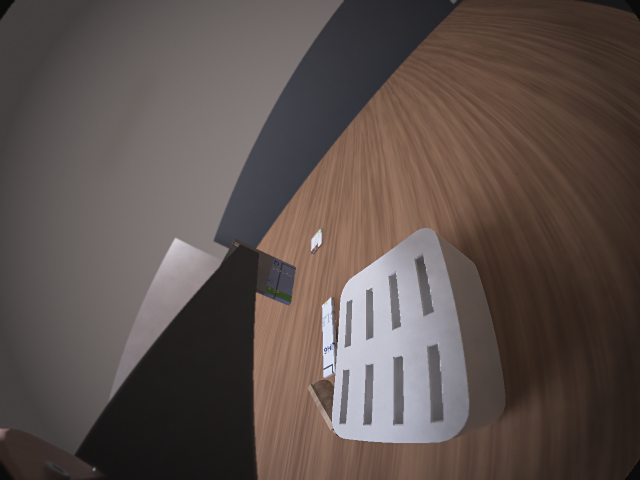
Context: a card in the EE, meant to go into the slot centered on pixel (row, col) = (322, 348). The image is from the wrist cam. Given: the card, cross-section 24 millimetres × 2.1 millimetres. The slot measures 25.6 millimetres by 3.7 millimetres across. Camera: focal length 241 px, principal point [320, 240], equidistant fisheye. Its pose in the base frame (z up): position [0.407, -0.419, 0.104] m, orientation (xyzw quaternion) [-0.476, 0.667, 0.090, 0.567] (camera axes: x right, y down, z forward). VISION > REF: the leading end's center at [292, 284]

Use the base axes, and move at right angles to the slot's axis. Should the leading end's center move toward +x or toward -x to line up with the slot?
-x

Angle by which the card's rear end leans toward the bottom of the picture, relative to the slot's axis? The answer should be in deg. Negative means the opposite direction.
-1

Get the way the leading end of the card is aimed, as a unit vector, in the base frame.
[-0.07, -0.08, -0.99]

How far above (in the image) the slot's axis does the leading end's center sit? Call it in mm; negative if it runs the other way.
+7.4

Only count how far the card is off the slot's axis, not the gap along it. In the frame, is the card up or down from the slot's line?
It's up from the line in the frame.

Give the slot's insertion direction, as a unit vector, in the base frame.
[0.00, 0.00, -1.00]

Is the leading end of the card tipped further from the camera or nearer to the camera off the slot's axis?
Nearer

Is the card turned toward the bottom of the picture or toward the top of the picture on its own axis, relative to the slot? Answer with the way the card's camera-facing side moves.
Up

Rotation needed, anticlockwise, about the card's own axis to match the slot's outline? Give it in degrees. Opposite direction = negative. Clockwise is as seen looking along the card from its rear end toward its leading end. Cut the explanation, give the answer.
-17

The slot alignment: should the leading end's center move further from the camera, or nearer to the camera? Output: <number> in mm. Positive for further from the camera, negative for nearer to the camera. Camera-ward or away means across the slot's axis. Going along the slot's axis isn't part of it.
+0.8

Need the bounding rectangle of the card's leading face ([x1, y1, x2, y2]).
[289, 267, 296, 305]

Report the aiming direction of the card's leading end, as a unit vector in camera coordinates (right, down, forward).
[0.87, 0.42, 0.25]

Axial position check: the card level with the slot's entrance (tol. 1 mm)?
No

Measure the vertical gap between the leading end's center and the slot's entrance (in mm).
34.8 mm

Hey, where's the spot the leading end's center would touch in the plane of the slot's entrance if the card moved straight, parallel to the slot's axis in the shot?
[354, 308]

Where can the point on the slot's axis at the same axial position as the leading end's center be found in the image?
[286, 300]
